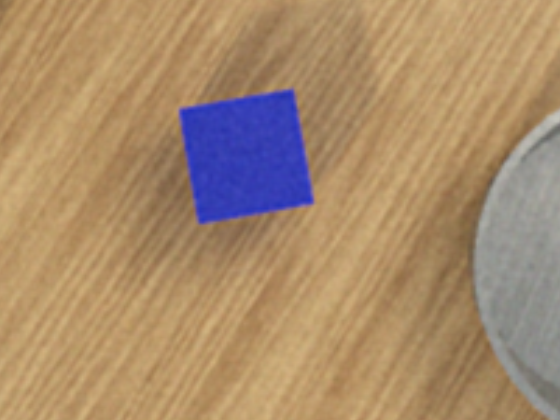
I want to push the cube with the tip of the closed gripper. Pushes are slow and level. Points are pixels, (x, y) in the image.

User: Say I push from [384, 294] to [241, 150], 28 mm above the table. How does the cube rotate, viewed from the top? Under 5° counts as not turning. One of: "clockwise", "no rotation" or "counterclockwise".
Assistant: counterclockwise
